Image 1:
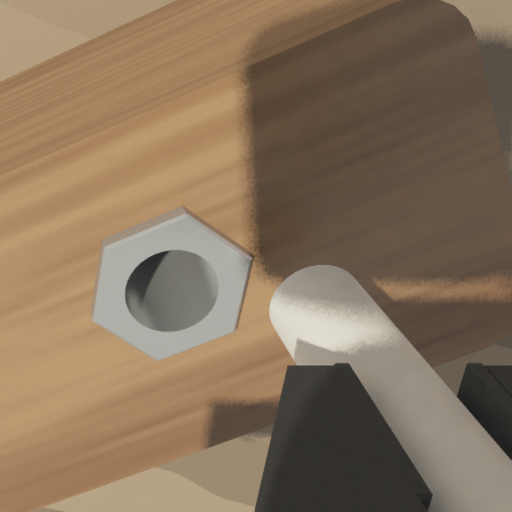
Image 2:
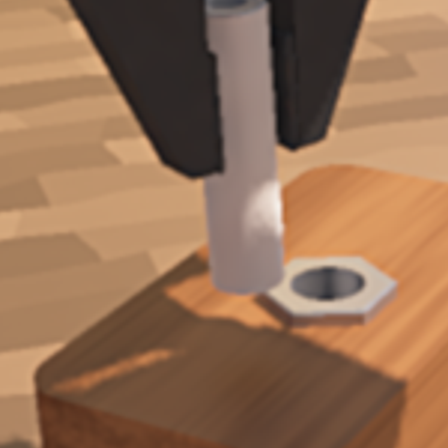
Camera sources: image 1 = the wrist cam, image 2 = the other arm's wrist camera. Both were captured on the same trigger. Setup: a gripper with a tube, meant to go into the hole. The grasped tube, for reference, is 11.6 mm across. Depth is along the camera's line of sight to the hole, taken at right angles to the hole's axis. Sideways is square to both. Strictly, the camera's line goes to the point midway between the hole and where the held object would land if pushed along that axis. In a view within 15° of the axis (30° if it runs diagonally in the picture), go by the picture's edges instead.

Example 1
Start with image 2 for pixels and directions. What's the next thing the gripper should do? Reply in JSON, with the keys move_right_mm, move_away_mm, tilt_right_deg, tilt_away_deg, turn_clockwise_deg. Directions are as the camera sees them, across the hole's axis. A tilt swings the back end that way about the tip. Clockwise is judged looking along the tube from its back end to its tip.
{"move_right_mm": 12.7, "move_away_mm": 10.9, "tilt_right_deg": 1, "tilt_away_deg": 0, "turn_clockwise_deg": 0}
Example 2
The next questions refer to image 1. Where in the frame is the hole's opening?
(171, 291)
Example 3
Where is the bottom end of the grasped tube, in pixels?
(315, 305)
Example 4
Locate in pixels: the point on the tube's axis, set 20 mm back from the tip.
(385, 401)
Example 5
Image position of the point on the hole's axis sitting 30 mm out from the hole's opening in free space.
(227, 433)
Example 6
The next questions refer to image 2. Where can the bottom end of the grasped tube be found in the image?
(248, 277)
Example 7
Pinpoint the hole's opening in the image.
(327, 283)
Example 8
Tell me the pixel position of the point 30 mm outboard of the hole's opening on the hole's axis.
(322, 113)
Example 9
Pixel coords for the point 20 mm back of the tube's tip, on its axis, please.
(239, 161)
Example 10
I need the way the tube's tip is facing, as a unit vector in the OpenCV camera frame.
[0.03, 0.91, 0.42]
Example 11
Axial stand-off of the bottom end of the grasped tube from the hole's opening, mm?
7 mm
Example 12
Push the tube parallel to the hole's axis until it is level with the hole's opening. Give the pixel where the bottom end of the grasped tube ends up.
(250, 318)
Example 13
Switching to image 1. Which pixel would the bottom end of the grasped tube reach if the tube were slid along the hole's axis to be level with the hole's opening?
(296, 278)
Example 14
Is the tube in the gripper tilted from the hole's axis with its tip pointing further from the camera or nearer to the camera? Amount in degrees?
1.0° nearer
